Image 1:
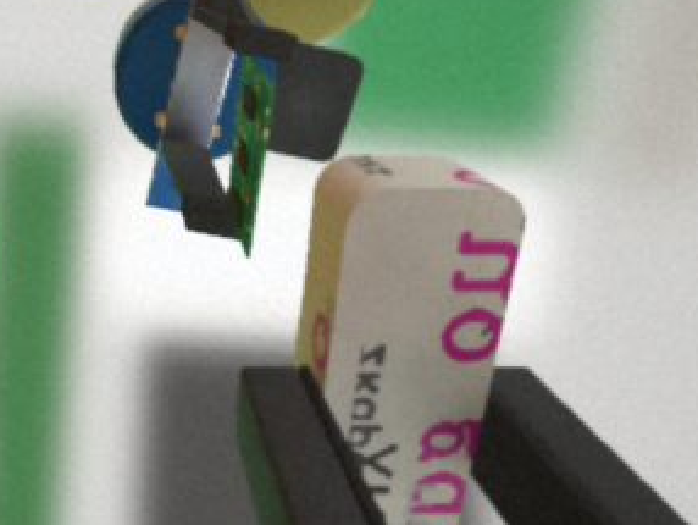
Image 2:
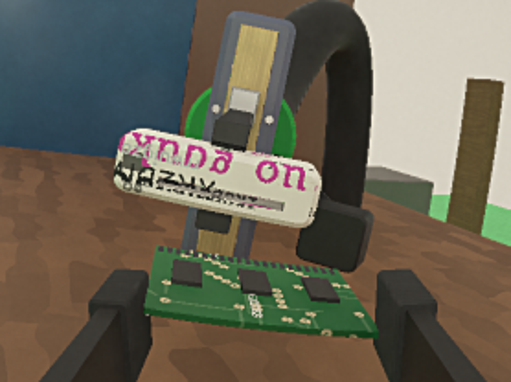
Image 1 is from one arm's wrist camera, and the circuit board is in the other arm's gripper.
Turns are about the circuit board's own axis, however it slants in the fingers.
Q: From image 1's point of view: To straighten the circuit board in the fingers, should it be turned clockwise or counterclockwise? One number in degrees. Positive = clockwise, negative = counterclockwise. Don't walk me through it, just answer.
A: 10
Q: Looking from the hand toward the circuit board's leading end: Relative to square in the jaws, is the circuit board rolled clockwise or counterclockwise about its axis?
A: Clockwise
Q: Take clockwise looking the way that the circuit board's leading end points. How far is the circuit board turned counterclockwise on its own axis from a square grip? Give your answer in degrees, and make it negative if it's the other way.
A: -10
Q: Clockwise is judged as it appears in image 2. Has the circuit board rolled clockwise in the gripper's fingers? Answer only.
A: Yes
